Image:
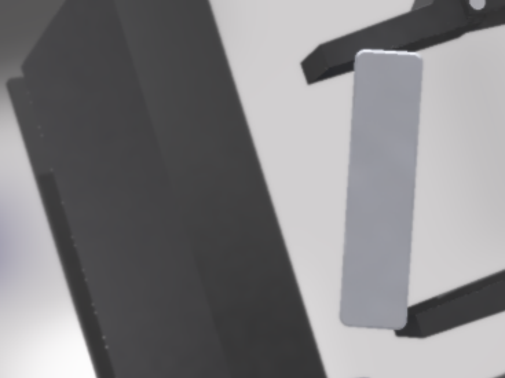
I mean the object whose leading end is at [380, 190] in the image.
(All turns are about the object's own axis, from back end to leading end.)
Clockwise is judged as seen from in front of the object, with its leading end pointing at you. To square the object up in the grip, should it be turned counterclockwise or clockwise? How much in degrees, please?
counterclockwise, 23°
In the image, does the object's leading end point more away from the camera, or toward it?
toward
